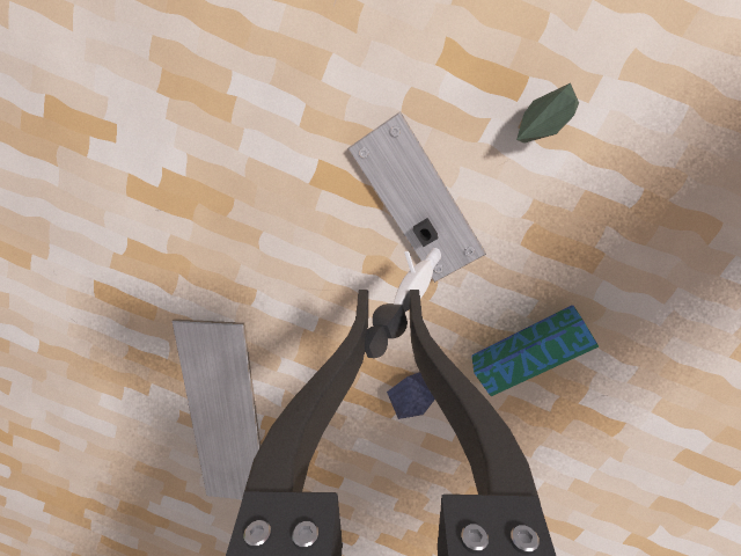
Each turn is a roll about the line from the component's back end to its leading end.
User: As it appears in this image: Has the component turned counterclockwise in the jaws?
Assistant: yes
